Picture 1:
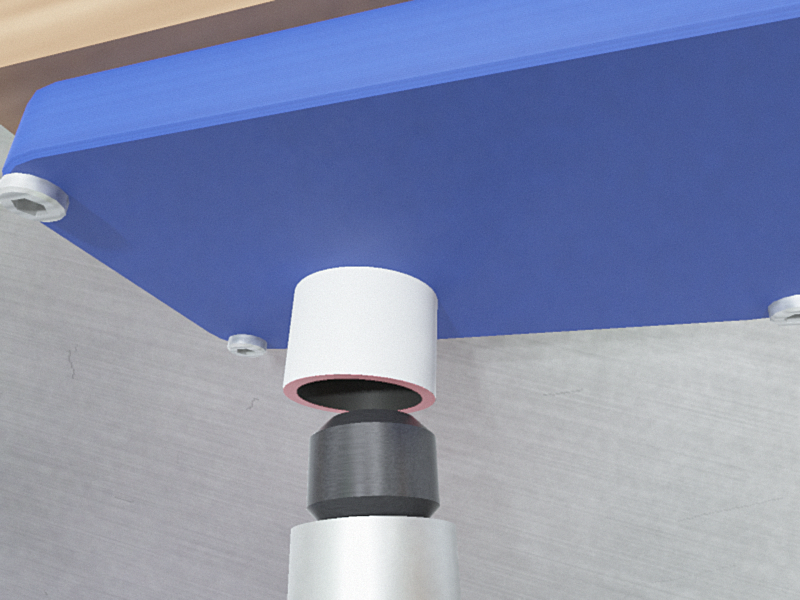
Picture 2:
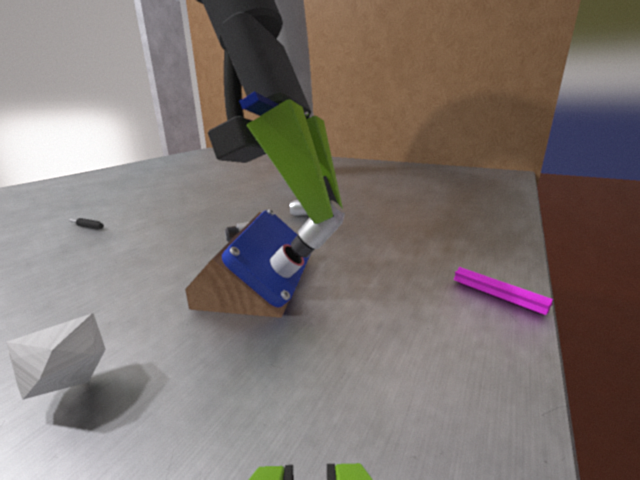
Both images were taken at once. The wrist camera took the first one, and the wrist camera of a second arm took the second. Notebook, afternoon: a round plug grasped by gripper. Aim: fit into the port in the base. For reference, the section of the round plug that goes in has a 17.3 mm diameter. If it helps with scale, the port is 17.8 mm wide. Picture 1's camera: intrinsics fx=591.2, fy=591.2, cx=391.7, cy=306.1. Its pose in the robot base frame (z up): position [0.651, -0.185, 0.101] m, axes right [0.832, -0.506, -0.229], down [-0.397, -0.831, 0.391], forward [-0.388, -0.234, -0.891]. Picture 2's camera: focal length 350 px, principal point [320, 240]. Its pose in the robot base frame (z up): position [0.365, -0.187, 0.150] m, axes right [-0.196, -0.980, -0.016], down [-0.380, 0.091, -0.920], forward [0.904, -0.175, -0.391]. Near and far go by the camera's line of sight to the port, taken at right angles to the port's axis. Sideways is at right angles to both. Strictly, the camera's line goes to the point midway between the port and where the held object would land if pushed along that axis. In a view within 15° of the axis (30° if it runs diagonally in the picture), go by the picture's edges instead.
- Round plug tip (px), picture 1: [372, 422]
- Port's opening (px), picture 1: [359, 396]
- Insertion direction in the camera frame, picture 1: [0.05, -0.91, 0.41]
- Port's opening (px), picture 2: [293, 255]
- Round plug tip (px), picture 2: [297, 251]
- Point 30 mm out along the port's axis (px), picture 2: [318, 229]
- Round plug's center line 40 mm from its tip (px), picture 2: [331, 214]
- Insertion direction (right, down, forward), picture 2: [-0.66, 0.64, 0.39]
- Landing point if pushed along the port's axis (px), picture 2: [294, 254]
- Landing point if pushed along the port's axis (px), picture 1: [373, 397]
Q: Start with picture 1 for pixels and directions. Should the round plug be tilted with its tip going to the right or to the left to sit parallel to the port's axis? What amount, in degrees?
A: Right, 4°
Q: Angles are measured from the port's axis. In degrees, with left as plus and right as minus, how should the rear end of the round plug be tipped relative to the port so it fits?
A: +4°
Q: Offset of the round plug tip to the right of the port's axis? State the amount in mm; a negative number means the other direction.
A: +2
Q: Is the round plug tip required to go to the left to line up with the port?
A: Yes
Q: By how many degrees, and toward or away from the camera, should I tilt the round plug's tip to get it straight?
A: 4 degrees, toward the camera.
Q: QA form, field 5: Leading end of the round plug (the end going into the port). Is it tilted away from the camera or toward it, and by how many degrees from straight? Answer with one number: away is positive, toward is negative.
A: 4°
